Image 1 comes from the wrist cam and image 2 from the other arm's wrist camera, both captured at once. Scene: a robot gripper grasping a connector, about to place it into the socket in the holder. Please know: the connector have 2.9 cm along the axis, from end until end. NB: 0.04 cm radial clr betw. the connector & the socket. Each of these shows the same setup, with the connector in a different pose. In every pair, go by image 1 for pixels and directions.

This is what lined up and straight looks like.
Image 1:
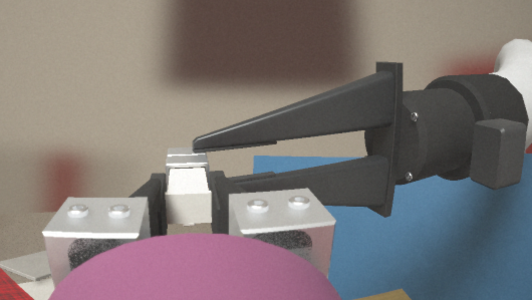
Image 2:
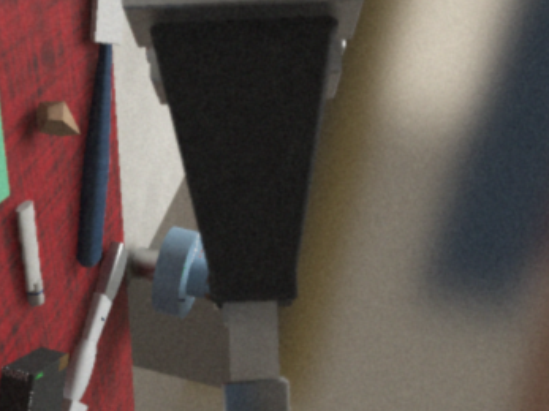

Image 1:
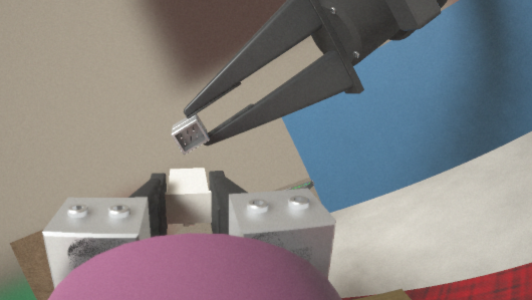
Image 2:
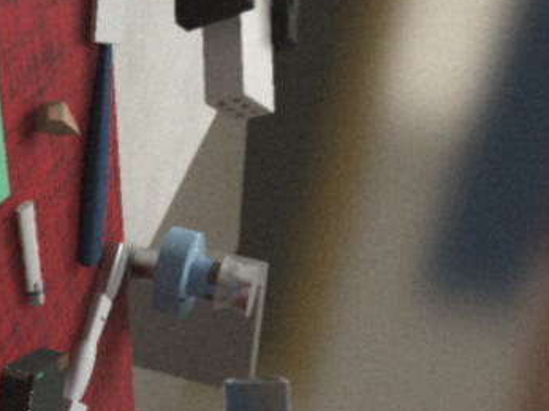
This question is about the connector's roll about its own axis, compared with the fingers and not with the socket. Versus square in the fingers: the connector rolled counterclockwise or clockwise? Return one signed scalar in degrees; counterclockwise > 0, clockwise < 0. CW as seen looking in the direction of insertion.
0
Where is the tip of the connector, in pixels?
[187, 180]
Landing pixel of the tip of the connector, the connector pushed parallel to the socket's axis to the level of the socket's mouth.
[186, 142]

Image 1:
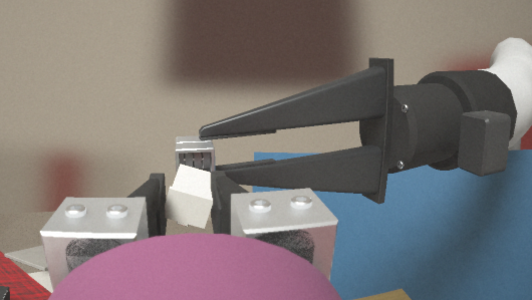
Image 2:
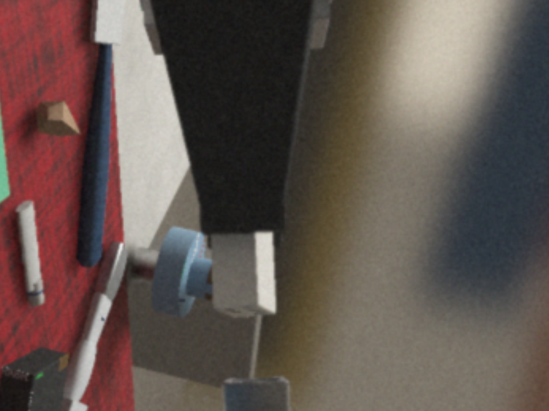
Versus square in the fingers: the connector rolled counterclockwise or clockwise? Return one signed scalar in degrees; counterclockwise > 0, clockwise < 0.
-17
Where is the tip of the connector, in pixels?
[193, 180]
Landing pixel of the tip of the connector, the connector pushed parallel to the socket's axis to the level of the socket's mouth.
[192, 168]

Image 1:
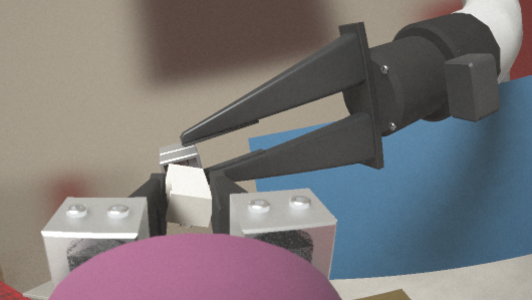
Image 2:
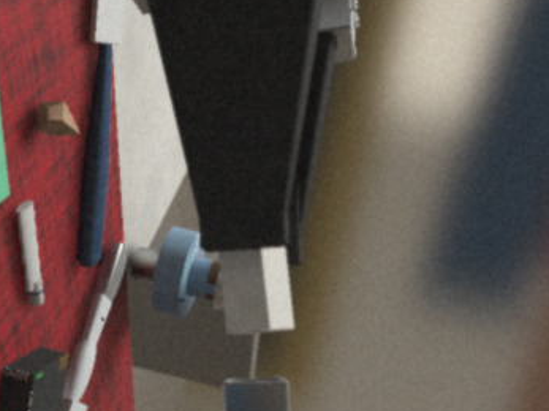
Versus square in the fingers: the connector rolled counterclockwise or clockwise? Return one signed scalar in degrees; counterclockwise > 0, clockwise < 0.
-14
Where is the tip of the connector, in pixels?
[183, 177]
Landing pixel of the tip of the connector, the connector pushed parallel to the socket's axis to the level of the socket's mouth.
[181, 169]

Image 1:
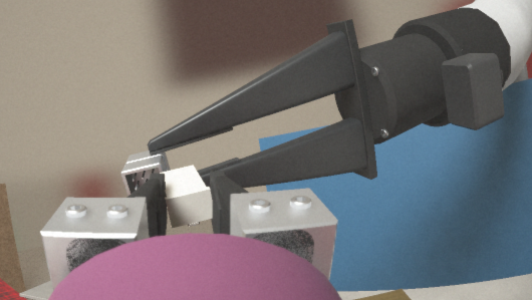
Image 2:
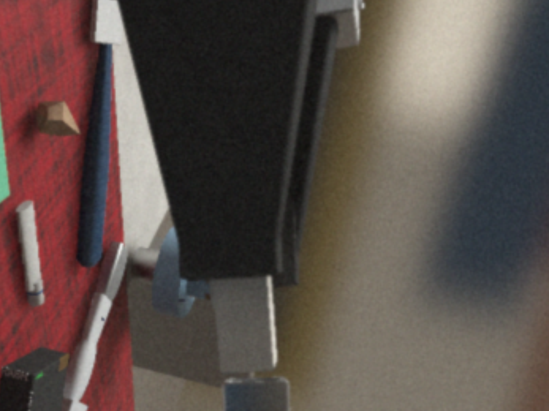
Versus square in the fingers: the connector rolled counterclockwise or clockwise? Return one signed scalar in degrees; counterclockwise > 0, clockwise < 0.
9
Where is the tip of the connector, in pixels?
[178, 180]
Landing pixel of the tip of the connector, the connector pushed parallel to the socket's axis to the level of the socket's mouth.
[178, 177]
